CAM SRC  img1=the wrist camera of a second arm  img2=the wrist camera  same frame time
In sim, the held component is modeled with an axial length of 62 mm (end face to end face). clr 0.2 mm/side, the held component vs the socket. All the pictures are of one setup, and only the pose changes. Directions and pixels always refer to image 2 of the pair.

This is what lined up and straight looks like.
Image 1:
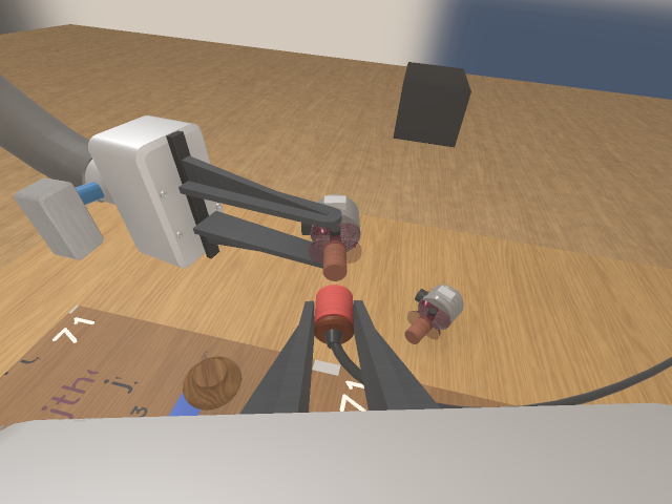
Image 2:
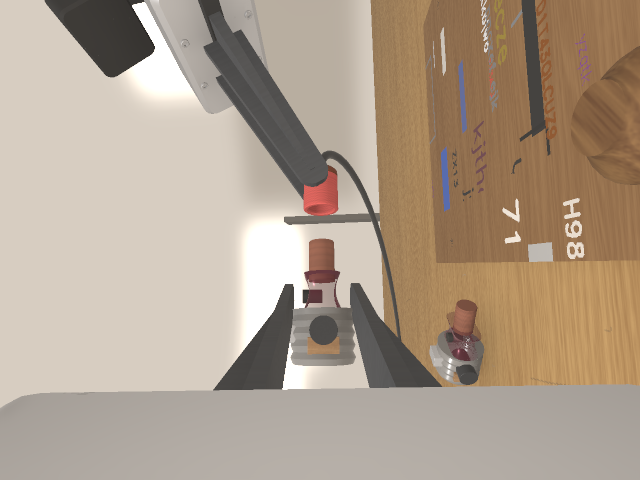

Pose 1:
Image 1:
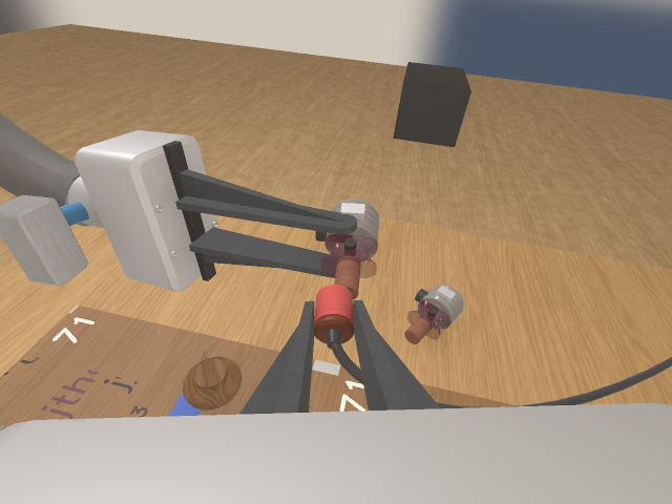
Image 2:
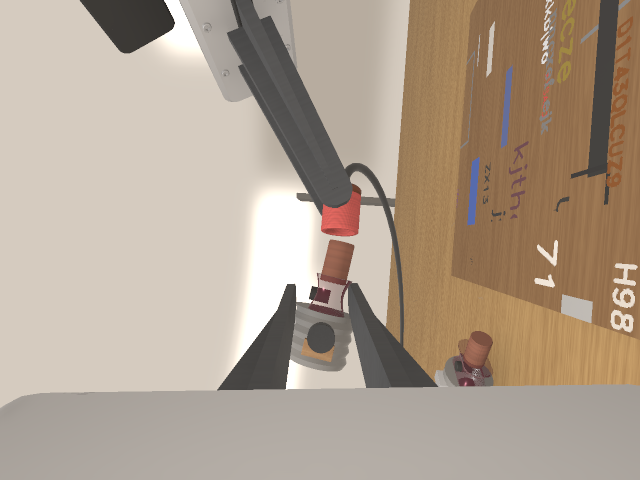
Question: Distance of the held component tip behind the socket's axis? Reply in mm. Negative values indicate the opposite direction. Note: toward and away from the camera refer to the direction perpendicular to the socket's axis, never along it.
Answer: 6.0
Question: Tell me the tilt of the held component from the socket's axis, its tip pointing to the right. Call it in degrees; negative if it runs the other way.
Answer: 9
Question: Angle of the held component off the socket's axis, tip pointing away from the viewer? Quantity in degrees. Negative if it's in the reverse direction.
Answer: -6
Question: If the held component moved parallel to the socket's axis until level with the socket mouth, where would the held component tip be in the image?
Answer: x=342, y=235

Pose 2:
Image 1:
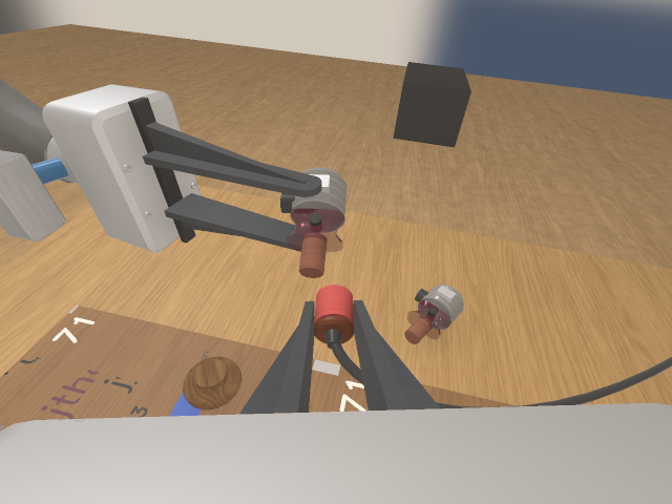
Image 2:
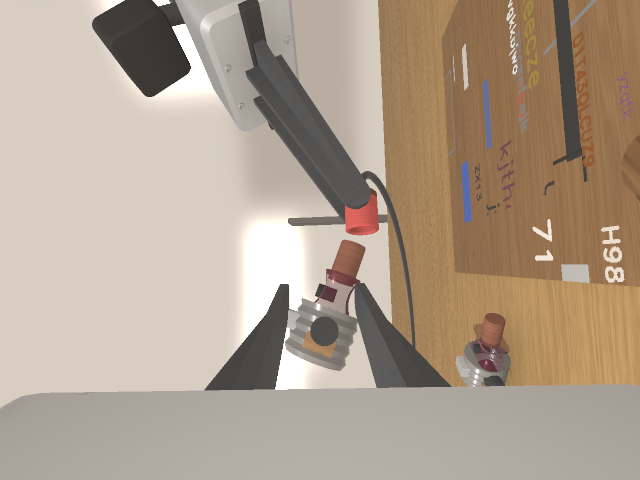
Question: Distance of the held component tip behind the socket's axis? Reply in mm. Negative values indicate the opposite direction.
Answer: -13.2
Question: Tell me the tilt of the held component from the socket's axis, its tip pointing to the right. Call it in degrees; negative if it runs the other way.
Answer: 21
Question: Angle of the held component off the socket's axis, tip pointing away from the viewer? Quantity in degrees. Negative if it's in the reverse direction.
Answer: -1
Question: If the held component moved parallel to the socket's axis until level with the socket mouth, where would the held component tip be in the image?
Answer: x=353, y=224

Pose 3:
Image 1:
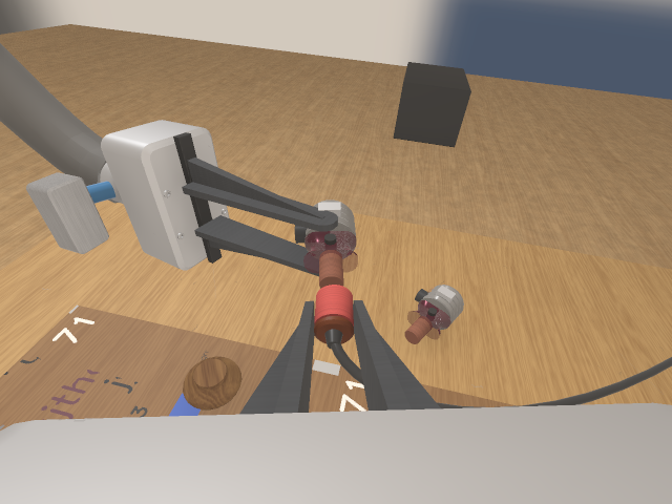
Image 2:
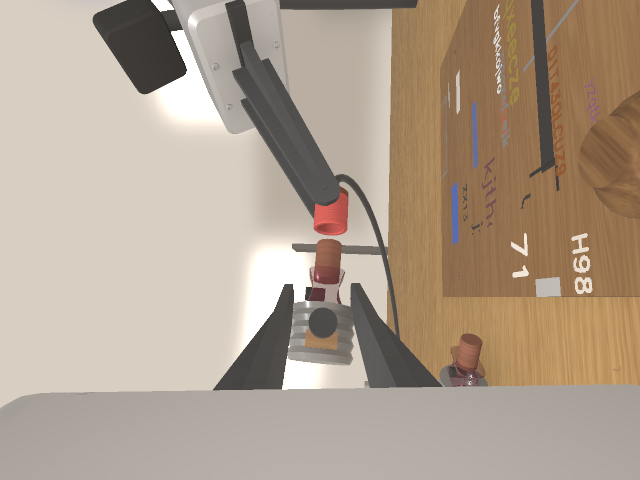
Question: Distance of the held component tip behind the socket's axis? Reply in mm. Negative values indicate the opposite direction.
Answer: -1.8
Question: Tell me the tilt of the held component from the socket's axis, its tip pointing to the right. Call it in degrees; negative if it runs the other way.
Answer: 1
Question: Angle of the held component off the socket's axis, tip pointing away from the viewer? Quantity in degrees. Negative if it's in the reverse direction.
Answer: 2
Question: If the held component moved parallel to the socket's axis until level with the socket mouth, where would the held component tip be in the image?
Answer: x=330, y=228
